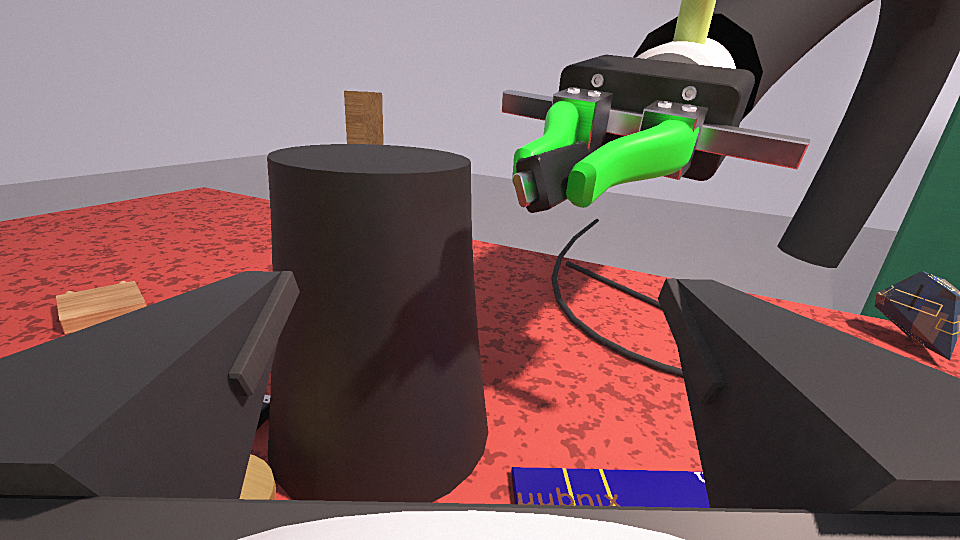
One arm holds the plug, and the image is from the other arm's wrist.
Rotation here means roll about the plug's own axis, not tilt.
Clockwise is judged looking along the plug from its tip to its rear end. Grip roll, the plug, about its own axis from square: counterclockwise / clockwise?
counterclockwise

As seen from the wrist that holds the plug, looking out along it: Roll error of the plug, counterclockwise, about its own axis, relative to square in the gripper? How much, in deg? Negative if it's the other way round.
-25

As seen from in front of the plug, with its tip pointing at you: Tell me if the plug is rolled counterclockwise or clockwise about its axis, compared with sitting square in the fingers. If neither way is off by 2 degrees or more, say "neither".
counterclockwise

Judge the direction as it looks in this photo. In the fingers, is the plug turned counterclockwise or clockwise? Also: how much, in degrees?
25 degrees counterclockwise
